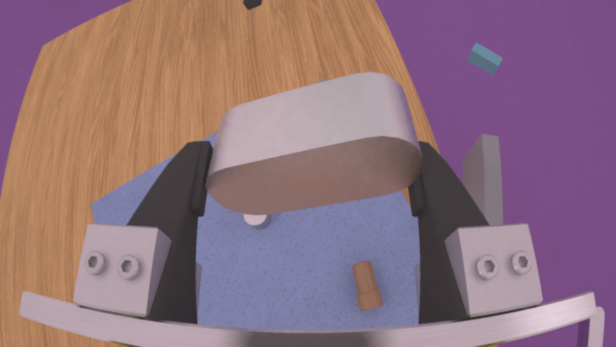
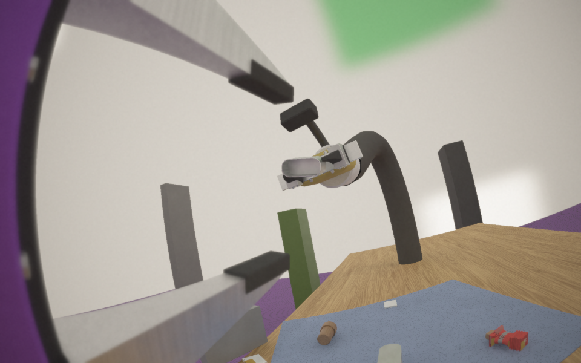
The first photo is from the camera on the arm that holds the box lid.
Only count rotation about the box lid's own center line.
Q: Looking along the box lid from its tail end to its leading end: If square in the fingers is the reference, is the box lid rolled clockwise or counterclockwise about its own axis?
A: Counterclockwise
